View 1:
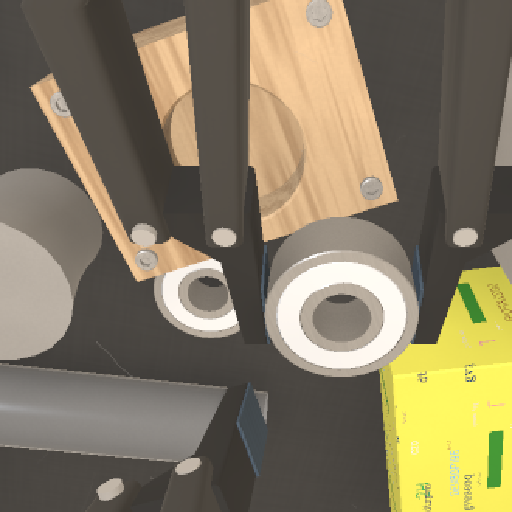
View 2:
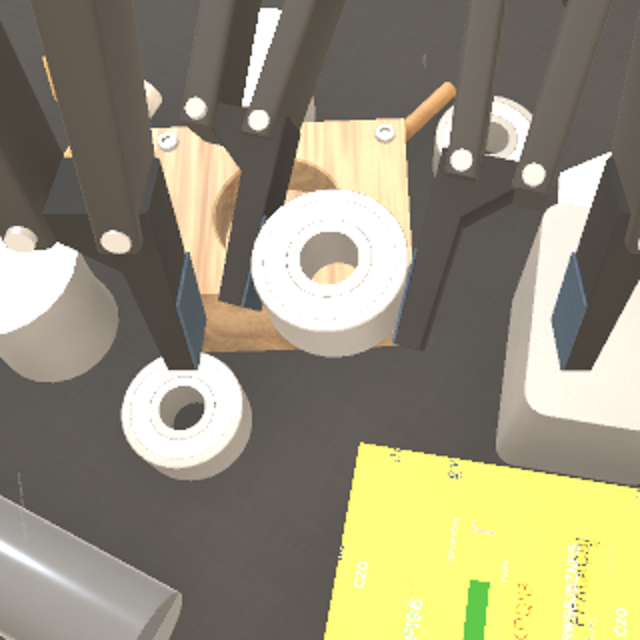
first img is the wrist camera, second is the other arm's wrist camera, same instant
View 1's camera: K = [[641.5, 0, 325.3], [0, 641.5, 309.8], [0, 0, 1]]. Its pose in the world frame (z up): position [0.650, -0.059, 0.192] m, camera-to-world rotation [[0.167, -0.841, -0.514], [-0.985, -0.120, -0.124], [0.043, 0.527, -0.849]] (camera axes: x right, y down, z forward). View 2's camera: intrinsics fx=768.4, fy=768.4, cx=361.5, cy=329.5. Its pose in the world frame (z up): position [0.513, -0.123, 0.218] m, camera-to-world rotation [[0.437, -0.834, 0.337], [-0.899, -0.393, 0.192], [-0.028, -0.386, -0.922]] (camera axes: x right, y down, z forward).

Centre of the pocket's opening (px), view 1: x=233, y=157
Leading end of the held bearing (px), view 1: x=340, y=281
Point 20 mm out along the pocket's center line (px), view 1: x=225, y=187
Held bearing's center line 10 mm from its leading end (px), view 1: x=341, y=304
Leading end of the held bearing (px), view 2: x=337, y=287
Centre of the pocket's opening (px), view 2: x=278, y=212
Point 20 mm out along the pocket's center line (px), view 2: x=268, y=169
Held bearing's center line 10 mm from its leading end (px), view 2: x=332, y=269
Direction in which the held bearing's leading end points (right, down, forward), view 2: [0.08, 0.36, 0.93]
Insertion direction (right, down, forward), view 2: [0.03, 0.39, 0.92]
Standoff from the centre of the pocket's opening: 17 mm
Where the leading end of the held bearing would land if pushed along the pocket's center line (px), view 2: x=341, y=317
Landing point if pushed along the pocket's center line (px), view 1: x=336, y=249

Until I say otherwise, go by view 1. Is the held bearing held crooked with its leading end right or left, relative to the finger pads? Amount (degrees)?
0°

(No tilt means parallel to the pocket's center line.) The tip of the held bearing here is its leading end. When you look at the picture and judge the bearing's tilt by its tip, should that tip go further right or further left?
The tip should go further left.

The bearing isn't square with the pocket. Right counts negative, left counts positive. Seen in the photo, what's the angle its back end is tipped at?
2°

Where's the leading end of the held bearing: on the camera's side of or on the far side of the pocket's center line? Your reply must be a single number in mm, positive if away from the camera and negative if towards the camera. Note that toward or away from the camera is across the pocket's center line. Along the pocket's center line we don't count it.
+24

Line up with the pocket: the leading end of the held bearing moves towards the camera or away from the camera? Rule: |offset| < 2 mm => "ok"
Towards

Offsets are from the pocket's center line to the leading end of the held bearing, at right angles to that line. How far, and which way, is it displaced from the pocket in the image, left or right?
26 mm right

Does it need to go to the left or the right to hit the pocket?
left

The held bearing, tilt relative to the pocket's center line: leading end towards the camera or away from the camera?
Towards

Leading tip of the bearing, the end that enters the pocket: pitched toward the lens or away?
Toward the lens
